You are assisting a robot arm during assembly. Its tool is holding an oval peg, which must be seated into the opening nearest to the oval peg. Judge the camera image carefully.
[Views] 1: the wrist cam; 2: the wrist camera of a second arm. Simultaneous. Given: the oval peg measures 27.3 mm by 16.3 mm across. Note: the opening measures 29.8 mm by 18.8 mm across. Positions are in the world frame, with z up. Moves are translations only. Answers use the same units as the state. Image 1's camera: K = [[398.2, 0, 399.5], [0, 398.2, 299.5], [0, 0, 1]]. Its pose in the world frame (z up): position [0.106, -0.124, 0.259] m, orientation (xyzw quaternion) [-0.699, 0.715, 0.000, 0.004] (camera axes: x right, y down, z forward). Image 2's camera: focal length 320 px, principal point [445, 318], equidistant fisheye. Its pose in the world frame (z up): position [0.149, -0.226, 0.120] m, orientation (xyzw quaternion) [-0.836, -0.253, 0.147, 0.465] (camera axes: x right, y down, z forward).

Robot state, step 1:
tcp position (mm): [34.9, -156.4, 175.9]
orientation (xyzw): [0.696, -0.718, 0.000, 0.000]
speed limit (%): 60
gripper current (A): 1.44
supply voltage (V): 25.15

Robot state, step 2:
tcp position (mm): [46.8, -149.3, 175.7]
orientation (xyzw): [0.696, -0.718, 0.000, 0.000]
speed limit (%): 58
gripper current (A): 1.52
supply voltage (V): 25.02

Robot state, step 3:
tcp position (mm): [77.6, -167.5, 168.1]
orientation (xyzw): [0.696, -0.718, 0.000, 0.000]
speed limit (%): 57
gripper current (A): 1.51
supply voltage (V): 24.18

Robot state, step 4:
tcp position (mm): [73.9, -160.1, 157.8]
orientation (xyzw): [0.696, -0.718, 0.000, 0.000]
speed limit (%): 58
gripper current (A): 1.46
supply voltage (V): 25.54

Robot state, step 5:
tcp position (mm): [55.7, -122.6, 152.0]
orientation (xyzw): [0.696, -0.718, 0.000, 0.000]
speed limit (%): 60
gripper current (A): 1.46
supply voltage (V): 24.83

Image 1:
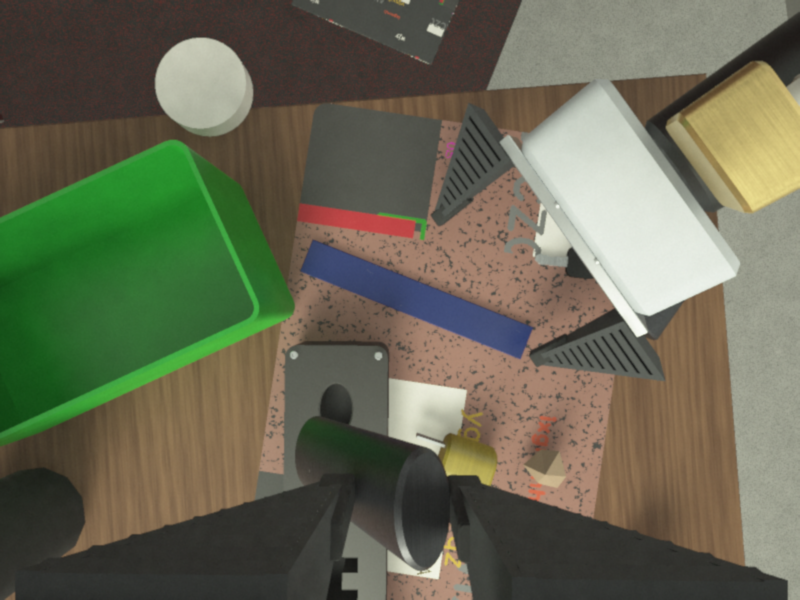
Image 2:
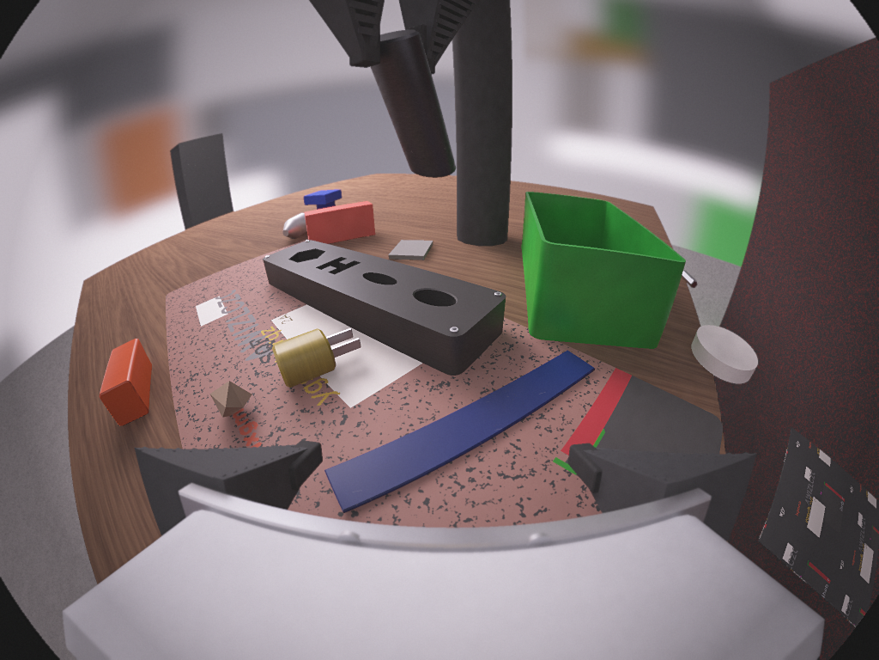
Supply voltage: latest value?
24.83 V
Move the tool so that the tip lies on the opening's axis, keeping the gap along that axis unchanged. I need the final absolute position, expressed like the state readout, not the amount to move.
[51.1, -117.5, 152.0]
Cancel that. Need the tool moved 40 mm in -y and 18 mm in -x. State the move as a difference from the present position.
[-18.0, -40.0, 0.0]
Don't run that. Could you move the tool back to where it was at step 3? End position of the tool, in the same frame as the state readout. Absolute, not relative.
[77.6, -167.5, 168.1]
